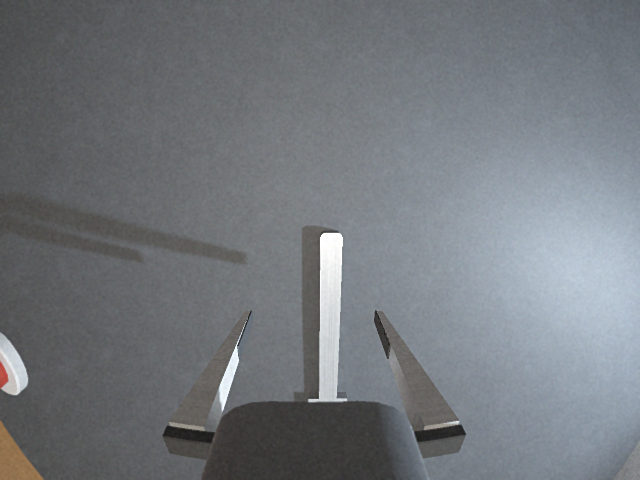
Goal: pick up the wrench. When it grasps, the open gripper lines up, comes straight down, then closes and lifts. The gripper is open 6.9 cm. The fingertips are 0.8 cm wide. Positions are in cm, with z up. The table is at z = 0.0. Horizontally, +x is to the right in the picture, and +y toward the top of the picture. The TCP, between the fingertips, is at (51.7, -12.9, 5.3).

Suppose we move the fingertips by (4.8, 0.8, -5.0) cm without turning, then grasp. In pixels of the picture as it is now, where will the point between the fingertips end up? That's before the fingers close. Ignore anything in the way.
(381, 272)

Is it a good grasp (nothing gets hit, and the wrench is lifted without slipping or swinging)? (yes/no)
no
